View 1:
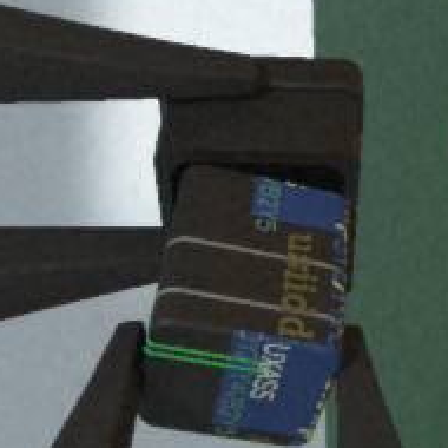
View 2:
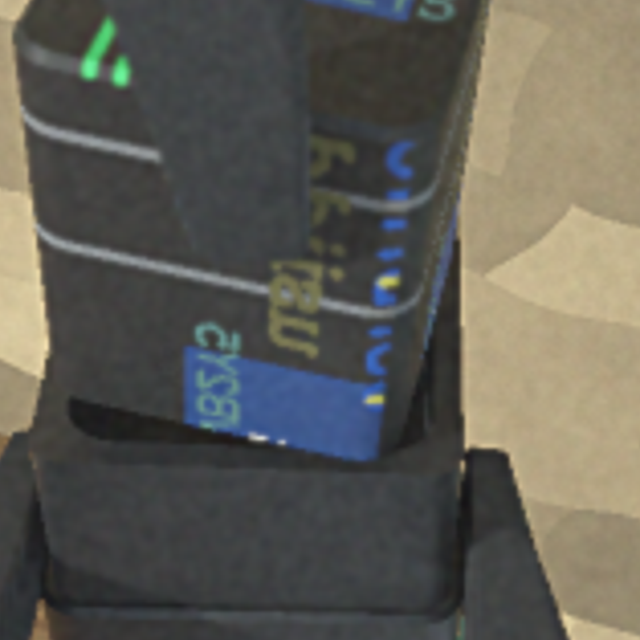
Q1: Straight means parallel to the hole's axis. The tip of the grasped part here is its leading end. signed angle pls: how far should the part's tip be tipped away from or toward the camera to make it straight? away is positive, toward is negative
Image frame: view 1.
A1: +3°
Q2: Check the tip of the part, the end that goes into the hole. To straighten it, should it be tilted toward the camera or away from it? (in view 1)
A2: Away from it
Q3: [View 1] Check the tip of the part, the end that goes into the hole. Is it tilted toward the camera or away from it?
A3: Toward the camera
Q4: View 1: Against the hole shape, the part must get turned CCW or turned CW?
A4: CCW
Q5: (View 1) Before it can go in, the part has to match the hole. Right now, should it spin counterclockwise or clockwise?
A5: counterclockwise
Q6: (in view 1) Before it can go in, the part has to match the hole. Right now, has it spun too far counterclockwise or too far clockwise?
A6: clockwise
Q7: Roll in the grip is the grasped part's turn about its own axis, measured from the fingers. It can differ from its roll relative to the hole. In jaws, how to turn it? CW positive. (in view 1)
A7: -11°
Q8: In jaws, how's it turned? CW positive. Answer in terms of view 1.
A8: +11°
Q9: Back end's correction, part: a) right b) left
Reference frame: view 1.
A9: a
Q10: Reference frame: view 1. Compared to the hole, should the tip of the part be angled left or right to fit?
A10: Left.
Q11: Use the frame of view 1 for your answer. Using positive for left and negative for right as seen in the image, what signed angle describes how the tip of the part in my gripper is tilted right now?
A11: -3°
